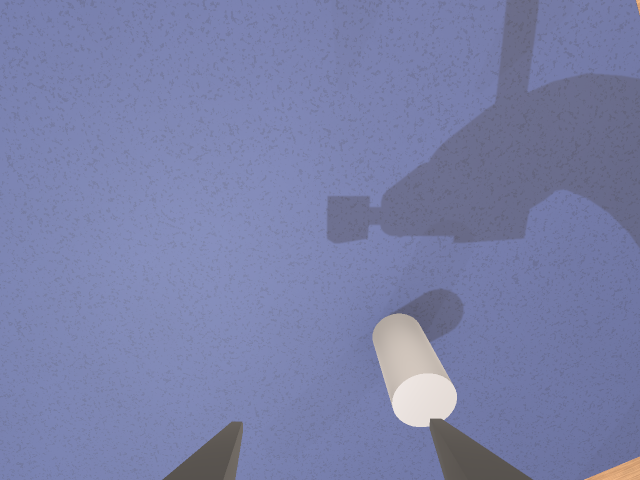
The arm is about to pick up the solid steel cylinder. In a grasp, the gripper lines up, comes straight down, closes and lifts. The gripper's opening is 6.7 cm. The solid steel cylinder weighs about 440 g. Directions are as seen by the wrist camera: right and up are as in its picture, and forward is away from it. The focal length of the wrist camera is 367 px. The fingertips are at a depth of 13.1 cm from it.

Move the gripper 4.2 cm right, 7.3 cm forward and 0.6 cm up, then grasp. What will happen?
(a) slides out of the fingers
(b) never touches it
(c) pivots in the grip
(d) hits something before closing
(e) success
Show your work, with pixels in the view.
Open fingertips: (346, 348) and (466, 347)
Their height above the table: 4.2 cm
Way in: clear.
The fingers overlap it by 2.0 cm from their tips.
They meet a corner or a slope.
That's too steep for friction to hold.
Answer: a

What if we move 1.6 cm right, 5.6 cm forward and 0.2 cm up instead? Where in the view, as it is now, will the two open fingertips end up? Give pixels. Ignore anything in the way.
(298, 366) and (429, 365)

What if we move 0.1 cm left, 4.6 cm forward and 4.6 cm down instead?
(259, 473) and (398, 471)
